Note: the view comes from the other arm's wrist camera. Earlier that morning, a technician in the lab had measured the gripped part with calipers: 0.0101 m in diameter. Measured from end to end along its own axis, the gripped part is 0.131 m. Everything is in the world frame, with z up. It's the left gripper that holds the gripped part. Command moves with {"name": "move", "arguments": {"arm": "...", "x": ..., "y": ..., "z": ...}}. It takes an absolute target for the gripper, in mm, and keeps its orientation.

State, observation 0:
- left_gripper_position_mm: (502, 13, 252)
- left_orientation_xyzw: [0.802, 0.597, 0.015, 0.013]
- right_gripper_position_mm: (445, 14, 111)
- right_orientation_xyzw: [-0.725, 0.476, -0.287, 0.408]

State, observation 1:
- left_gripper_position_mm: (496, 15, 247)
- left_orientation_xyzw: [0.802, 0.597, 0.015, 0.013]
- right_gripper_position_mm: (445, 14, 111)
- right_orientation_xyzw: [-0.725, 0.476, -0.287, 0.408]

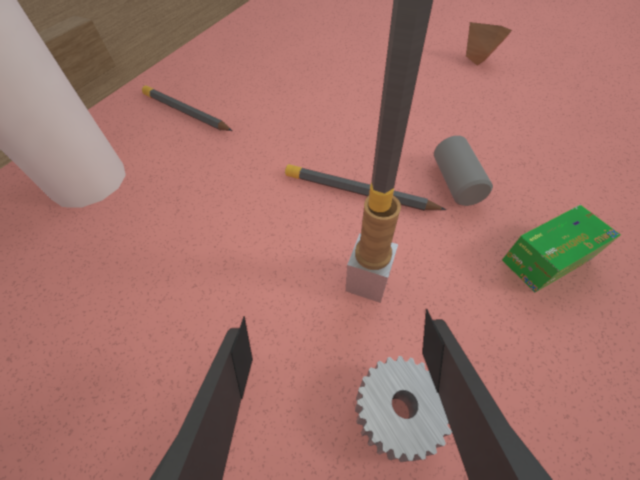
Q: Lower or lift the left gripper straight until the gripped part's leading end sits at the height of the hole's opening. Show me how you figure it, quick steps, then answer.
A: Now at (496, 15, 247)
Move by (0, 0, -6)
x: 496 + 0 = 496
y: 15 + 0 = 15
z: 247 - 6 = 241
Answer: {"name": "move", "arguments": {"arm": "left", "x": 496, "y": 15, "z": 241}}
